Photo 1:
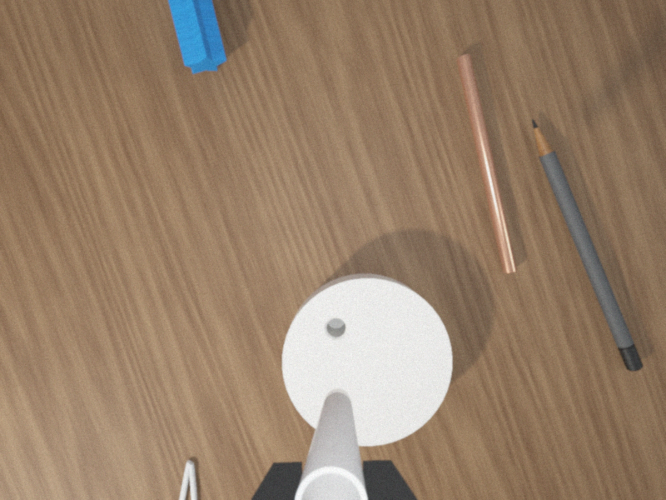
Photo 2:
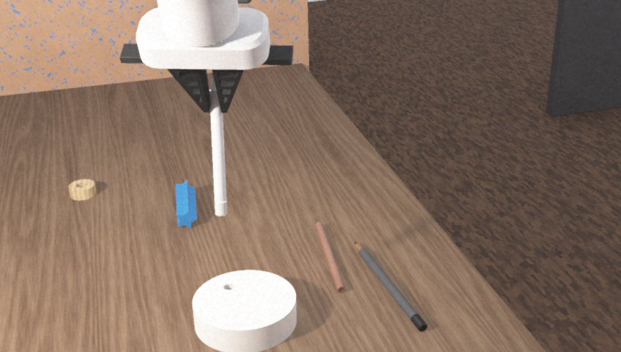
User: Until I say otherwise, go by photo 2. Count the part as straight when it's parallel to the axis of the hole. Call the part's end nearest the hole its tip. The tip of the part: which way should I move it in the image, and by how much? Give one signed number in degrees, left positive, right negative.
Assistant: -2°
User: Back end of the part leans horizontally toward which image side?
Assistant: Right
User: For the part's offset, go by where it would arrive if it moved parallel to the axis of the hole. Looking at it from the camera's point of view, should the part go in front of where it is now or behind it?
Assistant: behind
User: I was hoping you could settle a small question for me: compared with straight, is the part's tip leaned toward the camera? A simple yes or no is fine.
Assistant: Yes
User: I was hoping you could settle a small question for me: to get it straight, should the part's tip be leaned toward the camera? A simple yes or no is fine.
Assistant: No
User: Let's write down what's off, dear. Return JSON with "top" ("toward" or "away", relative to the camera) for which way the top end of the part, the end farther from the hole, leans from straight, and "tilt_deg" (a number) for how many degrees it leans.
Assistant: {"top": "away", "tilt_deg": 14}
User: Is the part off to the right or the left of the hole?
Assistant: It's off to the left.
